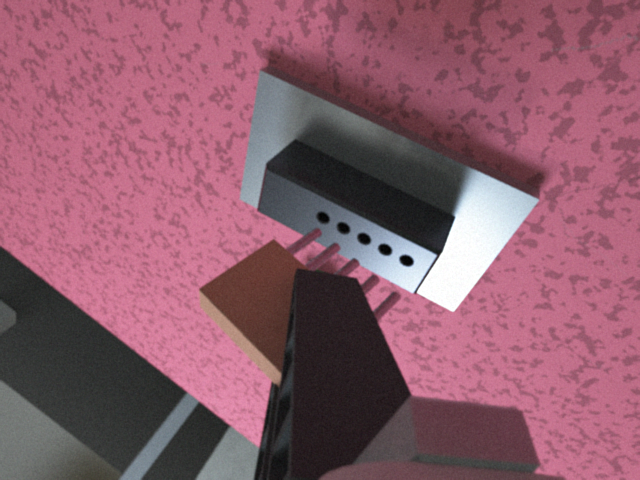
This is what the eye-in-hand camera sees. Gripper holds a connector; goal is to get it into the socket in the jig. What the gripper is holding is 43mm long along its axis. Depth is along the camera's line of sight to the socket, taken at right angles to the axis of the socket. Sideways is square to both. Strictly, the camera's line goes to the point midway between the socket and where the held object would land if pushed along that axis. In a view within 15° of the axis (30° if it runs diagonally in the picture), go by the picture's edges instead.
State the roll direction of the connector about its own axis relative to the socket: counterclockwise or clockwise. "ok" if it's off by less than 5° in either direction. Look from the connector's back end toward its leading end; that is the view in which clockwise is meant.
ok
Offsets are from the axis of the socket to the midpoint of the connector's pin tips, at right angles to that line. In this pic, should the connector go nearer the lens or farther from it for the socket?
Farther
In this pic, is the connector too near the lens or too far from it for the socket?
Too near
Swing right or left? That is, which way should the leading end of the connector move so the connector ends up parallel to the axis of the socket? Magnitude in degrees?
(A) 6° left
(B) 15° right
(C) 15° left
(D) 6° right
C
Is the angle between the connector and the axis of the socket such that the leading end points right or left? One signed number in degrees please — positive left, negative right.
-15
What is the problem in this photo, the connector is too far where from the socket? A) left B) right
B
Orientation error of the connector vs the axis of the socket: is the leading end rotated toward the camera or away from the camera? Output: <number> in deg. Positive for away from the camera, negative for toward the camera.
-9
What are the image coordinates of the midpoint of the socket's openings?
(364, 238)
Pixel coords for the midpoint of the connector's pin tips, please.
(355, 262)
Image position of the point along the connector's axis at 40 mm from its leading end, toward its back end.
(259, 342)
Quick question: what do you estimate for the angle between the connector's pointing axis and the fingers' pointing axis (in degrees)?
42°
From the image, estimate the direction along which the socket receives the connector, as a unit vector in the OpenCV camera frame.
[0.42, -0.55, 0.72]
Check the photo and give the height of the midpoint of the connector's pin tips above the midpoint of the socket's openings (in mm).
15.6 mm
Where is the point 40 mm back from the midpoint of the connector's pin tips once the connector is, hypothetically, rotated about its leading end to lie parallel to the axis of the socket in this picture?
(296, 359)
